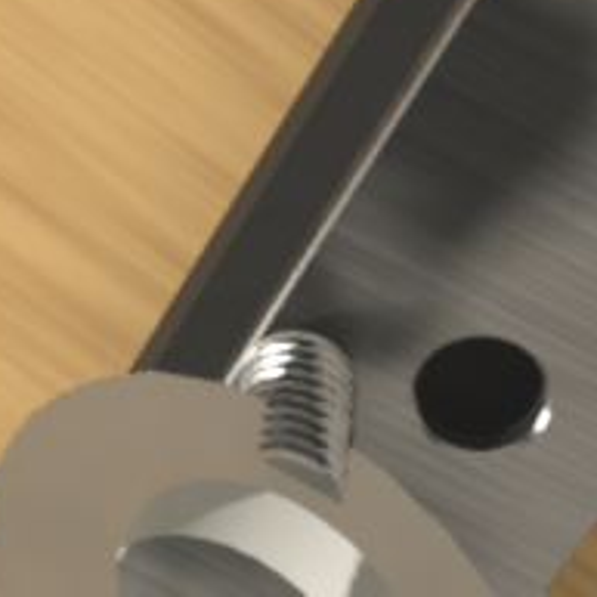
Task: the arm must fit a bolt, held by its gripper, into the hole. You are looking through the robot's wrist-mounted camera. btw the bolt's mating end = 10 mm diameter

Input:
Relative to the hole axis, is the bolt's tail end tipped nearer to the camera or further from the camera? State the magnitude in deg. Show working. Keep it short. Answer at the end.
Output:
Tip at (298, 378)
20 mm back along its center line: (273, 555)
If it were straight, that would be at (303, 542)
The difference has a component of 11.4 px further from the camera
At about 12.06 px/mm, that's 11.4 / 12.06 = 0.9 mm
Its tail end leans asin(0.9 / 20) = 3° that way, so its tip points nearer to the camera
Final answer: Further, 3 degrees
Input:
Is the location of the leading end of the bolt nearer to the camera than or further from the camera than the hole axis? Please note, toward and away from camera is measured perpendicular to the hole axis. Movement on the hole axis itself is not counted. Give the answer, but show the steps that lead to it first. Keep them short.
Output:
Tip at (298, 378), hole at (480, 397)
Gap along the axis ≈ 1.7 mm
Pushed straight in, it lands at (298, 366)
Its miss has a component of 46.4 px nearer to the camera
Scale that way ≈ 10.48 px/mm
Offset = 46.4 / 10.48 = 4.4 mm
Final answer: Nearer
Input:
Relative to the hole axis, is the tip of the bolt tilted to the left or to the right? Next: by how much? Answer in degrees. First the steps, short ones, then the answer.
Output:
Tip at (298, 378)
20 mm back along its center line: (273, 555)
If it were straight, that would be at (303, 542)
The difference has a component of 31.4 px to the left
At about 14.08 px/mm, that's 31.4 / 14.08 = 2.2 mm
Its tail end leans asin(2.2 / 20) = 6° that way, so its tip points to the right
Final answer: Right, 6 degrees
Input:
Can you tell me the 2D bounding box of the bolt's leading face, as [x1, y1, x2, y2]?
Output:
[241, 329, 356, 426]
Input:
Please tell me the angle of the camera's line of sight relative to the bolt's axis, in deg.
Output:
37 degrees
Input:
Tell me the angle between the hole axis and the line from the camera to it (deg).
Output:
35 degrees
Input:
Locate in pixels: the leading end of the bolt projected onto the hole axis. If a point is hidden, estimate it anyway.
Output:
(483, 410)
